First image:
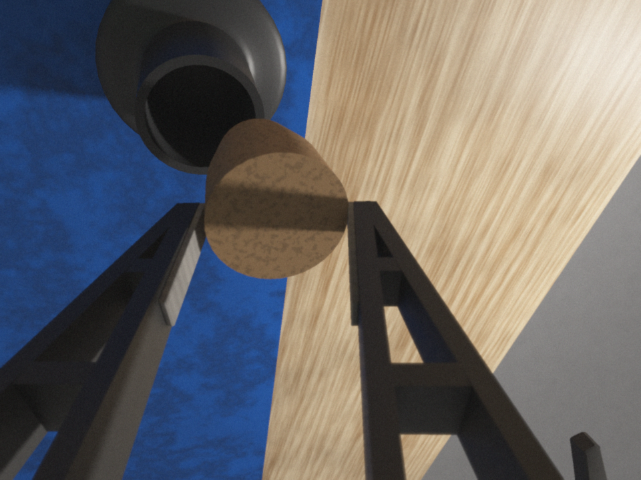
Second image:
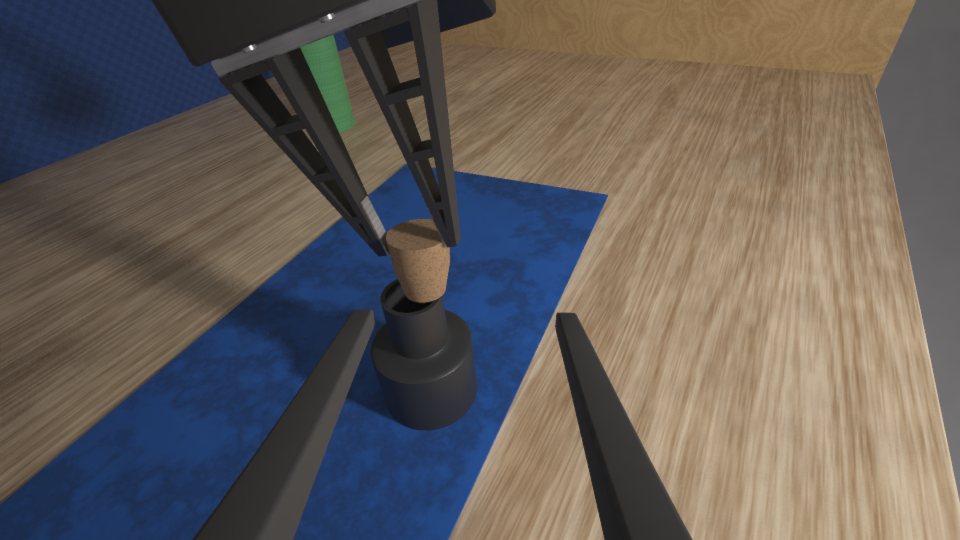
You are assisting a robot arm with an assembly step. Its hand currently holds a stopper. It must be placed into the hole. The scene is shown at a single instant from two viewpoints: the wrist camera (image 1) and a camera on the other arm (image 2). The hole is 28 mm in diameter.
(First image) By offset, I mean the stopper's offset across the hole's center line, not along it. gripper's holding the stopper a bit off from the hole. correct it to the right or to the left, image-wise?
to the left

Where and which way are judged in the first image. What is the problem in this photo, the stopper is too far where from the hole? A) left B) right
B

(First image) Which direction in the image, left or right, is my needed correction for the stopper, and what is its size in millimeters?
Left, 12.1 mm

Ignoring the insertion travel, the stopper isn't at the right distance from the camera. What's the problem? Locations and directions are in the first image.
It's too far from the camera.

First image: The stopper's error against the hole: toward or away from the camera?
Away

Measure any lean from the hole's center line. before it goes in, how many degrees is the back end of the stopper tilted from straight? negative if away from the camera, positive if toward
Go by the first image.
+5°
